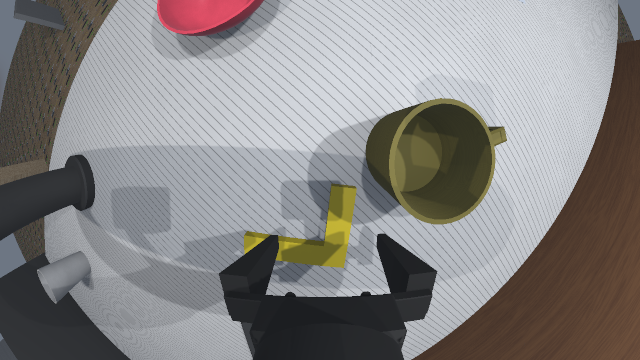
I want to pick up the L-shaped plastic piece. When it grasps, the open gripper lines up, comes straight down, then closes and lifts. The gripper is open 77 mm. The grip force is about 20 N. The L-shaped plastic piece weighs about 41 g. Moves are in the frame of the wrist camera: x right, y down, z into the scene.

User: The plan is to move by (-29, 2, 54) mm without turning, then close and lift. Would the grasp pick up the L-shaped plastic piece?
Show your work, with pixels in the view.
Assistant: Open fingertips: (260, 228) and (335, 229)
Their height above the table: 3 mm
Way in: a finger hits the L-shaped plastic piece at (340, 227).
Answer: No.

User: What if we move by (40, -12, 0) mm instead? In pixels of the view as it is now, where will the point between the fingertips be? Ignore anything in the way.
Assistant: (379, 225)

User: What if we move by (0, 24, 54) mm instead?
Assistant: (325, 250)

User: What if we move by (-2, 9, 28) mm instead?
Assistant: (324, 242)
